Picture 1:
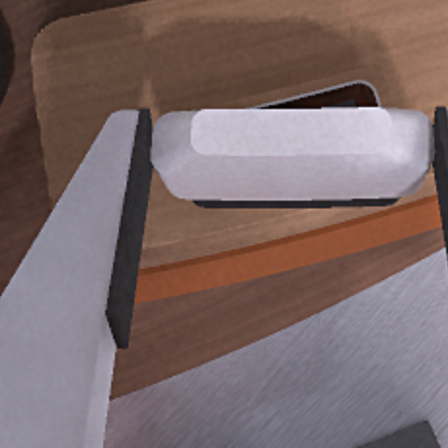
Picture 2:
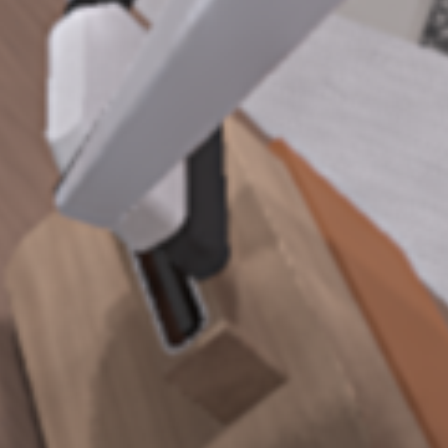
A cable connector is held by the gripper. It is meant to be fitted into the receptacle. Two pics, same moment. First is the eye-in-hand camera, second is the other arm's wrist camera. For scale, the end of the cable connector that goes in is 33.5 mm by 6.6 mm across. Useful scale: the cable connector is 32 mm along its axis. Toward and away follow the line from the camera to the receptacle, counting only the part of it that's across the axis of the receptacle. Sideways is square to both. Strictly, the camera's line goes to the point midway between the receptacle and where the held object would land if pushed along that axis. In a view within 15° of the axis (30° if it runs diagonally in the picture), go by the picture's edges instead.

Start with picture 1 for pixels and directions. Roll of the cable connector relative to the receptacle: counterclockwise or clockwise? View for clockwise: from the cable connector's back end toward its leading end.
clockwise
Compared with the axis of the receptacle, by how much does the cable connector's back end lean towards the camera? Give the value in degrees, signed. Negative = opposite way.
0.1
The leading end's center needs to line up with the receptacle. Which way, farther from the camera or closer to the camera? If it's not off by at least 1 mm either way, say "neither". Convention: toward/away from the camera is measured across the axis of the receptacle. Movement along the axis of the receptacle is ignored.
farther
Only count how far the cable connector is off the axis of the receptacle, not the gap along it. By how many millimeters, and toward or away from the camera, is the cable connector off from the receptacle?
13.8 mm toward the camera.
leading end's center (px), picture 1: (295, 189)
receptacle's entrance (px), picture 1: (281, 122)
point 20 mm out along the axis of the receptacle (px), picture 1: (278, 82)
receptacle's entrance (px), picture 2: (164, 275)
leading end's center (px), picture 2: (209, 196)
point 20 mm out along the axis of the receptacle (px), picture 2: (77, 203)
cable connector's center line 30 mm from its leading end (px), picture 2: (74, 79)
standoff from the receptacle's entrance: 6.5 mm
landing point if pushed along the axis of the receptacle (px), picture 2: (237, 220)
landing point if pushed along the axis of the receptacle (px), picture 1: (295, 198)
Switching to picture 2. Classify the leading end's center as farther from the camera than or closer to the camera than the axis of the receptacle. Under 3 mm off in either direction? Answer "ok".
closer
